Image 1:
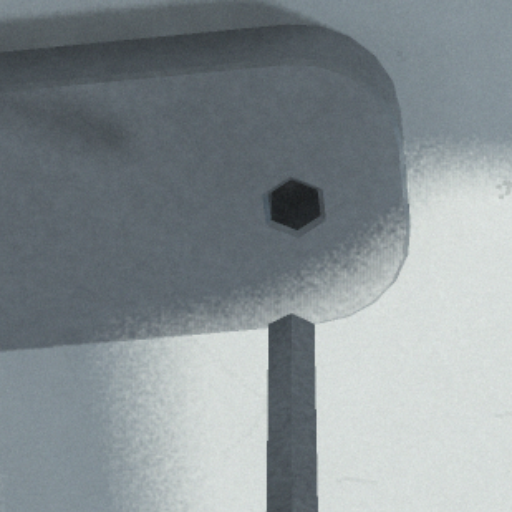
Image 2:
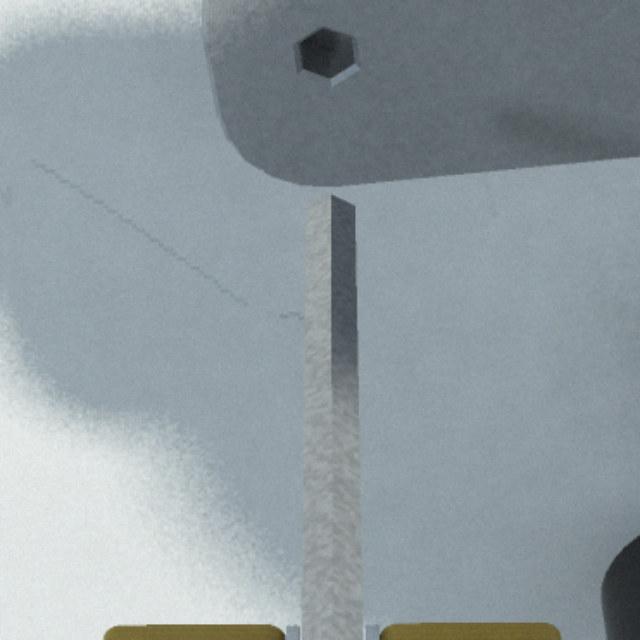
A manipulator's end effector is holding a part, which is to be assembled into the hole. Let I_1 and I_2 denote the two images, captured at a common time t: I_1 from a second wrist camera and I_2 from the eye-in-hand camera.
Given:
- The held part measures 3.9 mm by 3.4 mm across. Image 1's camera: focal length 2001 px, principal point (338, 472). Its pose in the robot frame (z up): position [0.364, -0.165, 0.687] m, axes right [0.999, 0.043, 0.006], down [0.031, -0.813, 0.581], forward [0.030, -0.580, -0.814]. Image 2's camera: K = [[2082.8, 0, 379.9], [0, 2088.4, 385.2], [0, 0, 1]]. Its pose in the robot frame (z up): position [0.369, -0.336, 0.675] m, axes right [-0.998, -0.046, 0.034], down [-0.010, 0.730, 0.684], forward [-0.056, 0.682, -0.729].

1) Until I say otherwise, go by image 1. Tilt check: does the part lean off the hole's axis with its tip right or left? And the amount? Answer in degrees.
left, 1 degree
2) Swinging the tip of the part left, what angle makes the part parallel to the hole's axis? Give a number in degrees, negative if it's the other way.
-1
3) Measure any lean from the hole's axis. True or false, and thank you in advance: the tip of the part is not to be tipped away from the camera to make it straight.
False
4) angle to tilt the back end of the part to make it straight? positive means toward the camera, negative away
+4°
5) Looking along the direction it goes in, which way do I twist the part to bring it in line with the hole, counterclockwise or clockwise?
Twist it 6° counterclockwise.
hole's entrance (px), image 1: (294, 207)
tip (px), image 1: (291, 333)
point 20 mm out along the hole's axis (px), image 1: (291, 334)
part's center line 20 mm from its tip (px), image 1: (292, 506)
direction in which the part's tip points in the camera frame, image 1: [-0.02, -0.63, 0.77]
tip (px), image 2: (331, 215)
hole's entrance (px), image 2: (327, 56)
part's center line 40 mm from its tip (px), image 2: (332, 622)
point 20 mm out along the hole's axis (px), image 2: (331, 217)
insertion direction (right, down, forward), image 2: [-0.03, -0.68, 0.73]
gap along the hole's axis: 20 mm
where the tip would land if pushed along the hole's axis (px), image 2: (326, 56)
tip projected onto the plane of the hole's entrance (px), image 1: (294, 207)
